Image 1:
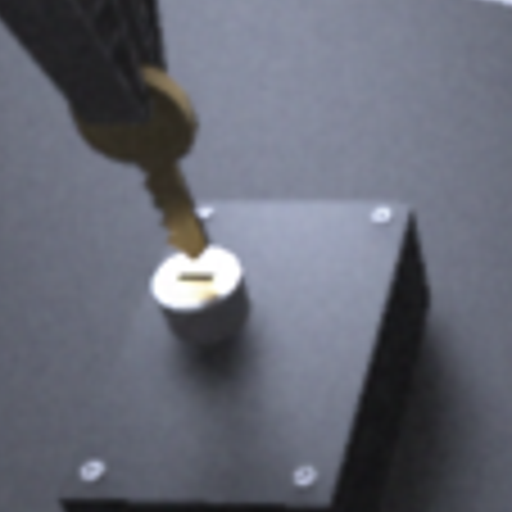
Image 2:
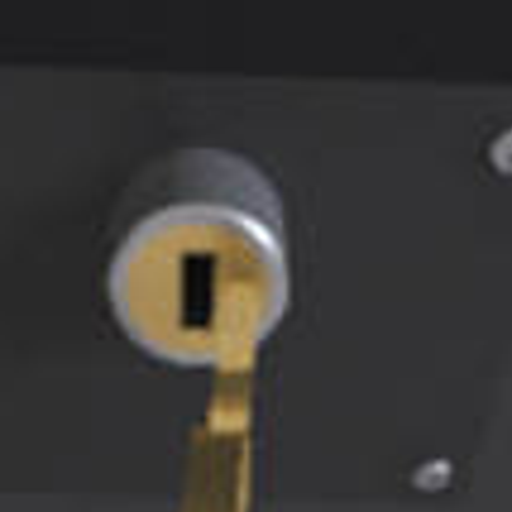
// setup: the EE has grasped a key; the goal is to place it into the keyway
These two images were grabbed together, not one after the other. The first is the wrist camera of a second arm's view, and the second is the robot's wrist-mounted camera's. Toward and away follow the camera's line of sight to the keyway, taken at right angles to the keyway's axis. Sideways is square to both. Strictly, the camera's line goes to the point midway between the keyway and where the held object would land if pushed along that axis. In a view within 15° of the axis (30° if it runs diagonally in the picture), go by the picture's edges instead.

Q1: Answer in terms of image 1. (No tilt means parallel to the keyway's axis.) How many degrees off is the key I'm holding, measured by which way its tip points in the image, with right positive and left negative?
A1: 2°

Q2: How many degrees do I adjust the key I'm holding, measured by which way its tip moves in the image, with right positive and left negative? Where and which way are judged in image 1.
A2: -2°

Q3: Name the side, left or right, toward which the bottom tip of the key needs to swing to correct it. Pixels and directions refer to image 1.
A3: left

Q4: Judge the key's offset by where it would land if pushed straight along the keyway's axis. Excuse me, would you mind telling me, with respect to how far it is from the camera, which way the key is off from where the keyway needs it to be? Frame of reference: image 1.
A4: Too far from the camera

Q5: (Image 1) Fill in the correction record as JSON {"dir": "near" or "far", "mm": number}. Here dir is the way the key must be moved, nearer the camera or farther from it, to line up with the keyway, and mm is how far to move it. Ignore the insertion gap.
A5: {"dir": "near", "mm": 4.3}

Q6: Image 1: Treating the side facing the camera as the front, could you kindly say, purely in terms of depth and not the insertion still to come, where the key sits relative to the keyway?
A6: Behind it

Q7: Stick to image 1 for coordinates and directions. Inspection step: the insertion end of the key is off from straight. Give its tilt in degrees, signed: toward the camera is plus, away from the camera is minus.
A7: -4°

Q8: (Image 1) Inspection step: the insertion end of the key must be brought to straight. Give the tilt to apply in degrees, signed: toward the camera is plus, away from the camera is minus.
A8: 4°

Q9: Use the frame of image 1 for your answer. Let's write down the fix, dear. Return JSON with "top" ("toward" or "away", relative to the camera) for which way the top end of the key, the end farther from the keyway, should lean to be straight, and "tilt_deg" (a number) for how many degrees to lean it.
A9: {"top": "away", "tilt_deg": 4}

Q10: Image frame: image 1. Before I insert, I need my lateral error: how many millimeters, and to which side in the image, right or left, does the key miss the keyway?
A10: 1.1 mm, right
